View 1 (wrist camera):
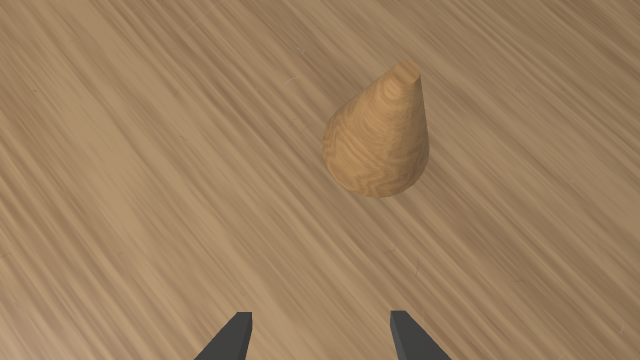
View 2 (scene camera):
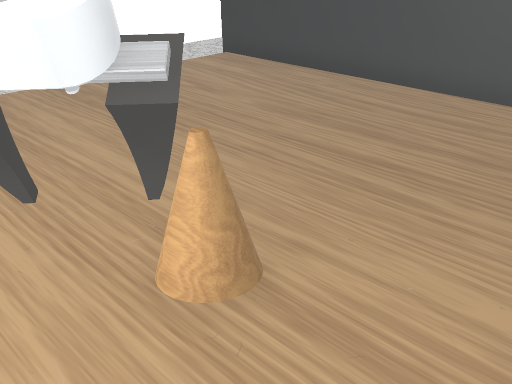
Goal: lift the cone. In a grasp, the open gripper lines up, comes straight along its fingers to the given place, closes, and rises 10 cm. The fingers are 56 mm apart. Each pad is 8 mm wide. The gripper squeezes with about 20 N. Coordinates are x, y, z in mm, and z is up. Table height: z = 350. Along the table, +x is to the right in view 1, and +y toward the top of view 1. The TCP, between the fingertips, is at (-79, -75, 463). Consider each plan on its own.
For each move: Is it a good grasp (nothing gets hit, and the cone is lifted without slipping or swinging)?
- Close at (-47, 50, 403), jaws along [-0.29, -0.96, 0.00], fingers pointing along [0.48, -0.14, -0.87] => No.
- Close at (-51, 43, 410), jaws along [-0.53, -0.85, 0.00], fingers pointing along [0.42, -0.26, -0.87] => No.
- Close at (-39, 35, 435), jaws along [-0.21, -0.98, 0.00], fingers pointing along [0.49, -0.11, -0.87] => Yes.
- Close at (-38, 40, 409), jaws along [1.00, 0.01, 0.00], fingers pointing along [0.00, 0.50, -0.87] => Yes.
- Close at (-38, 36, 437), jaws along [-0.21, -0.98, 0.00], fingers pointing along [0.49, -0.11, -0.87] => Yes.
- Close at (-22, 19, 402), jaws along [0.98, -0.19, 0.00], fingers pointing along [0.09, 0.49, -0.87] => No.
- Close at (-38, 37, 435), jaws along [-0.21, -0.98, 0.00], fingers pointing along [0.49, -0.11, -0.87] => Yes.
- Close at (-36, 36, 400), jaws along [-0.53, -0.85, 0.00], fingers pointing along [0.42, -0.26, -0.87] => Yes.
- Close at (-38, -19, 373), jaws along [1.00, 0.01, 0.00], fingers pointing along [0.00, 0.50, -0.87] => No.
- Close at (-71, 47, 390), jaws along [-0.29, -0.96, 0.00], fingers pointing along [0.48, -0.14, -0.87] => No.
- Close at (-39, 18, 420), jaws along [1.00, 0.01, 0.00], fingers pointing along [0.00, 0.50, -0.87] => No.
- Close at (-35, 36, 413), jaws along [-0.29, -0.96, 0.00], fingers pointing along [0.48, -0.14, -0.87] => Yes.
